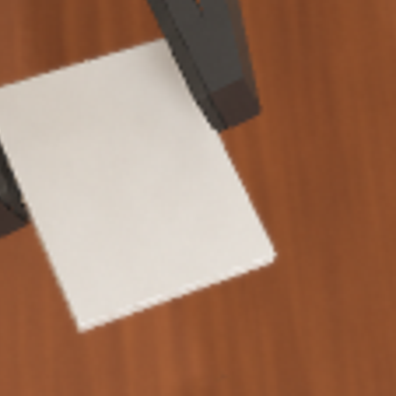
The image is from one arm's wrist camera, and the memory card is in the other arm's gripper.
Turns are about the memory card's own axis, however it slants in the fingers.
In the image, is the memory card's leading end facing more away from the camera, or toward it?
toward
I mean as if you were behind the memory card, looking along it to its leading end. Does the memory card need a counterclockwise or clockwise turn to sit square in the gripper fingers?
clockwise
